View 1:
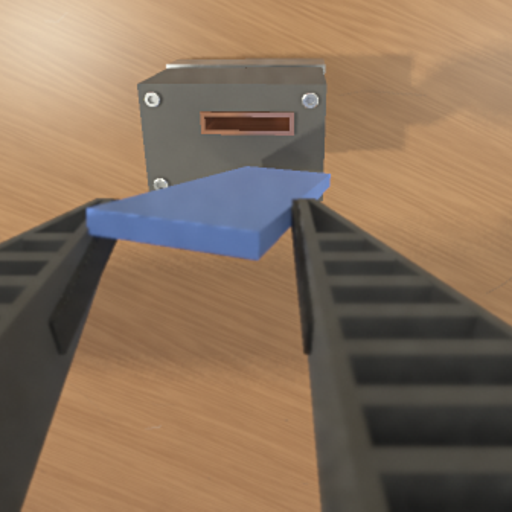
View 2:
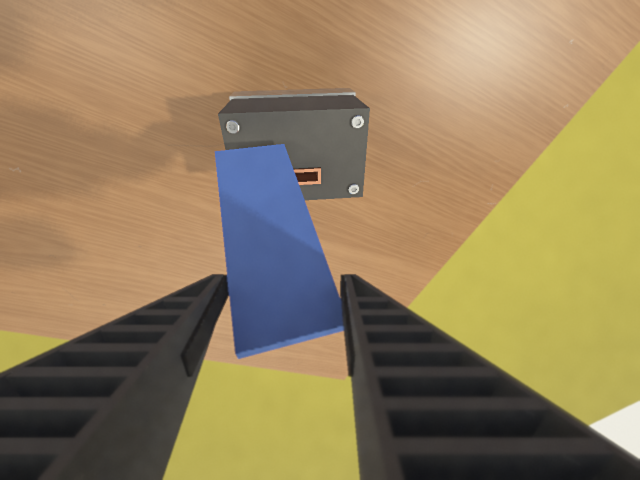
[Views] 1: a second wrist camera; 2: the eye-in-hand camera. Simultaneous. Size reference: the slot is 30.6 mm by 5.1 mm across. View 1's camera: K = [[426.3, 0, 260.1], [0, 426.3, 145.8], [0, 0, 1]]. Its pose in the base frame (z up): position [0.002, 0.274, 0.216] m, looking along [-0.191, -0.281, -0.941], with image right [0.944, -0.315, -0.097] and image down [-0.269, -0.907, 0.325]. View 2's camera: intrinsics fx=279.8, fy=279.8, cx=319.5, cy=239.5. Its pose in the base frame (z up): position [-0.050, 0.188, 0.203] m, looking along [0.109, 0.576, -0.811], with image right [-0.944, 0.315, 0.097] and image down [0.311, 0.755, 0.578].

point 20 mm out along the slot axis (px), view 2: (287, 195)
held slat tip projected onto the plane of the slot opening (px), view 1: (288, 167)
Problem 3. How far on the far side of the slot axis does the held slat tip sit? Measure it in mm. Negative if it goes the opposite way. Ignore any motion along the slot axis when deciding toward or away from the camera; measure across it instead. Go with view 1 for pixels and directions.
12
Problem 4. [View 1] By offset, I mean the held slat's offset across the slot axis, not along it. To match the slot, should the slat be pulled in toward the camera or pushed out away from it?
Pulled in
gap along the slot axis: 8 mm
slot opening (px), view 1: (246, 123)
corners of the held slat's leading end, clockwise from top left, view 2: (214, 151), (284, 143), (284, 152), (216, 159)
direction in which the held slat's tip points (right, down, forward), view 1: [0.28, -0.04, 0.96]
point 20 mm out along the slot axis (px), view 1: (238, 141)
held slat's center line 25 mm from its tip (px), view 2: (259, 188)
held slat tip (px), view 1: (287, 176)
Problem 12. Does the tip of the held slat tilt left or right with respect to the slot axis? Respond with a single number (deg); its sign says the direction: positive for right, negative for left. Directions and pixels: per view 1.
14
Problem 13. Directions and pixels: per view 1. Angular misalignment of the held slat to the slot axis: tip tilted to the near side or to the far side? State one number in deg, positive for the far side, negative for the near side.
14
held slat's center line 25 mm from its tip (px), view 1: (268, 184)
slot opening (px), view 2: (287, 177)
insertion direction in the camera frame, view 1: [0.10, -0.33, 0.94]
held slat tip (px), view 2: (250, 151)
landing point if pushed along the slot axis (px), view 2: (252, 146)
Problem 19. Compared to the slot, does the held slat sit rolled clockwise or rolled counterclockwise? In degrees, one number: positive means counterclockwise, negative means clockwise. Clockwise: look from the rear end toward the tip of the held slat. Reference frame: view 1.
-1
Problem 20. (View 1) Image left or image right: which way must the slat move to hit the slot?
Image left
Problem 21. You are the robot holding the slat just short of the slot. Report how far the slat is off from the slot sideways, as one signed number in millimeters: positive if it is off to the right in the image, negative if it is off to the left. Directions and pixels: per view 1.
+18 mm
